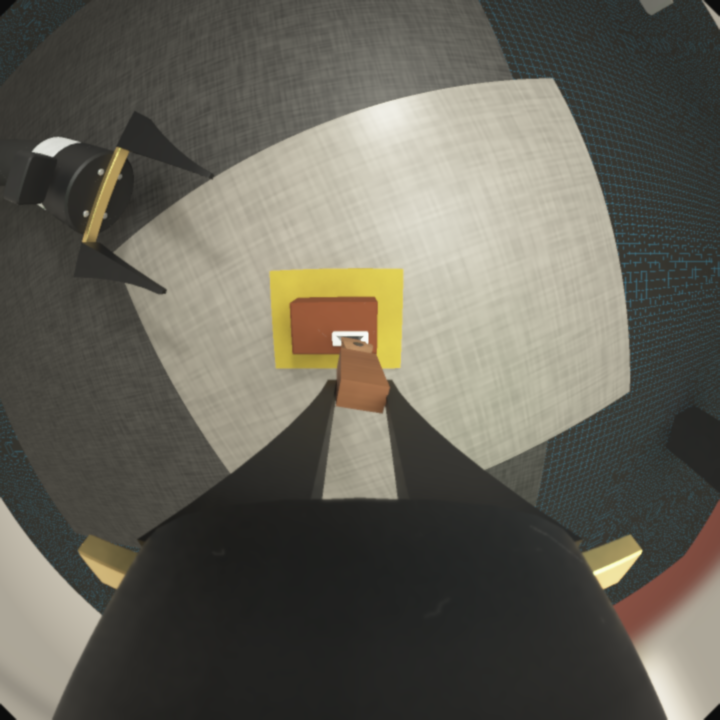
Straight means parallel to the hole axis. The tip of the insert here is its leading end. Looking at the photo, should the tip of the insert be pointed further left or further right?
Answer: It should be pointed further right.
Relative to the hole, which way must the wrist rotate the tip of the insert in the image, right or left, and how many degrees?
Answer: Right, 2.6 degrees
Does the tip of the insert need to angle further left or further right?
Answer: Further right
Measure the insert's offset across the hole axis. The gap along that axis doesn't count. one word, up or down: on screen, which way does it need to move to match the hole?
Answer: down
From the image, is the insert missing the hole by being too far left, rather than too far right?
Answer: No
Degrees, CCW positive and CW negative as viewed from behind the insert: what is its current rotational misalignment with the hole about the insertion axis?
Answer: -11.9°
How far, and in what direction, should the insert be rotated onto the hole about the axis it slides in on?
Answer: 11.9 degrees counterclockwise
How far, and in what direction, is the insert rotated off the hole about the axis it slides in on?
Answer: 11.9 degrees clockwise
